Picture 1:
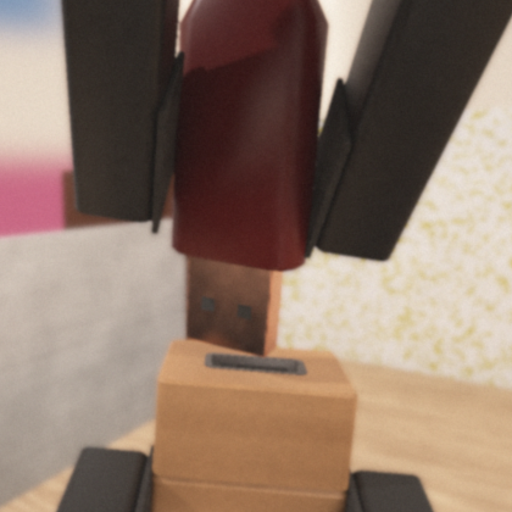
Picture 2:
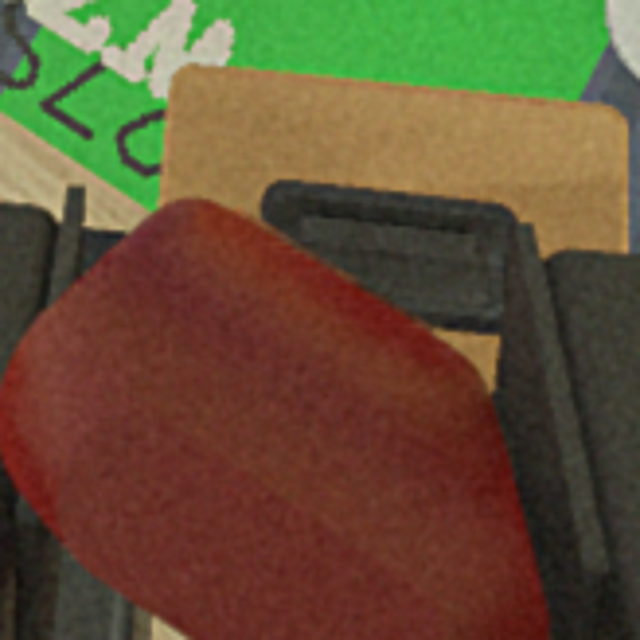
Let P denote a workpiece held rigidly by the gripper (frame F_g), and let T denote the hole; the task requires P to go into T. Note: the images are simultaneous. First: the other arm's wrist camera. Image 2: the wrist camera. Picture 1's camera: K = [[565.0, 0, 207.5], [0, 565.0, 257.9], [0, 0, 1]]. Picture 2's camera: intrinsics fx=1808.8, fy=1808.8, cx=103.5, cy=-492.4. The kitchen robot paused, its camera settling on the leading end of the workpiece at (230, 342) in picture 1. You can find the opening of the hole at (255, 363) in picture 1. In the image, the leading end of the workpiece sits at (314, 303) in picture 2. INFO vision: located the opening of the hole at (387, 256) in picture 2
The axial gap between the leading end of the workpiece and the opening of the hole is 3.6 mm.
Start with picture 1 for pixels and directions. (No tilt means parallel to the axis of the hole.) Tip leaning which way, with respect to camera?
Away from the camera.
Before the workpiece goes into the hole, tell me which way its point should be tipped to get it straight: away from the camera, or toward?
Toward
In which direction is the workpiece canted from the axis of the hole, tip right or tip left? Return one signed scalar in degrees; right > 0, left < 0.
0
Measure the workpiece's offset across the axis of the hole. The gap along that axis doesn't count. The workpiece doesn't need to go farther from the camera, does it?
Yes, it does.
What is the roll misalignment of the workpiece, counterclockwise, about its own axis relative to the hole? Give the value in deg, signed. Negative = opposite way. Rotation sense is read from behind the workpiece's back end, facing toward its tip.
-24
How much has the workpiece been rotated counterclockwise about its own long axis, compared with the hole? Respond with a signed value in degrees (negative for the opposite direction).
-24
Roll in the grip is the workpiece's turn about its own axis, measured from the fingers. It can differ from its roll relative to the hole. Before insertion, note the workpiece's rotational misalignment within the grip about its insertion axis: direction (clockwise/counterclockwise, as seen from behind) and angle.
Clockwise, 25°
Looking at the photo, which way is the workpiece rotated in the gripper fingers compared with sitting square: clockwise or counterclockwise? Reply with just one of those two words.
clockwise
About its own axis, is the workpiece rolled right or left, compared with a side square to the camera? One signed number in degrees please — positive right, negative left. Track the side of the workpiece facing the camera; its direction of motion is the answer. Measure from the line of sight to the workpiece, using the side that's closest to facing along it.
-24
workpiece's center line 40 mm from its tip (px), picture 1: (251, 30)
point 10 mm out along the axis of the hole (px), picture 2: (390, 264)
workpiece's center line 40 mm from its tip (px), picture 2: (264, 512)
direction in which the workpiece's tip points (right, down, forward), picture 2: [0.15, 0.25, 0.96]
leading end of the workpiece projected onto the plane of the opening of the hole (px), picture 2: (315, 298)
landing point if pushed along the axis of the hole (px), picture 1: (228, 367)
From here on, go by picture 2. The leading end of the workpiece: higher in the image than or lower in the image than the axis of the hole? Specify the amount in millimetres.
lower, 2 mm
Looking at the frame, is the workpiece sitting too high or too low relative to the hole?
Too low
